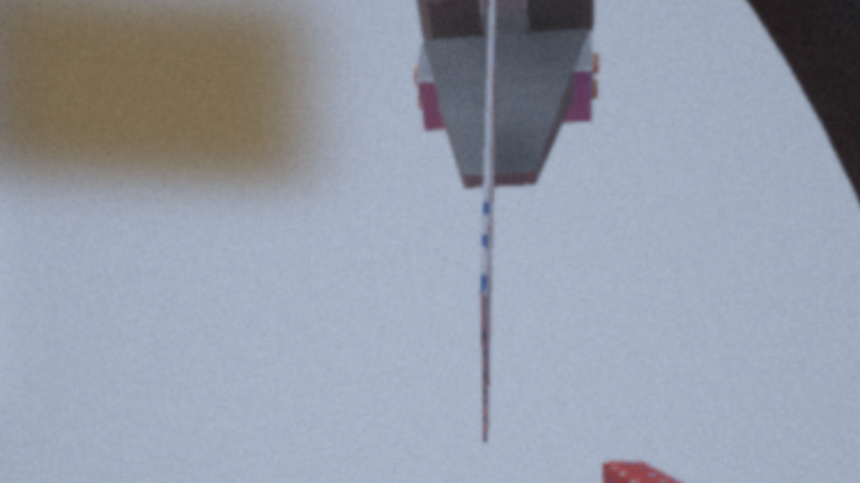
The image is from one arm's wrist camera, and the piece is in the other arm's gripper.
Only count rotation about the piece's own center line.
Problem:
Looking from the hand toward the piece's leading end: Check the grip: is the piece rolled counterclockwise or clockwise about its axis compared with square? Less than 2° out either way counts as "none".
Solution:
Counterclockwise

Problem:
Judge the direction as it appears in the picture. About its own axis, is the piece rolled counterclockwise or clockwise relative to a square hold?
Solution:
Clockwise
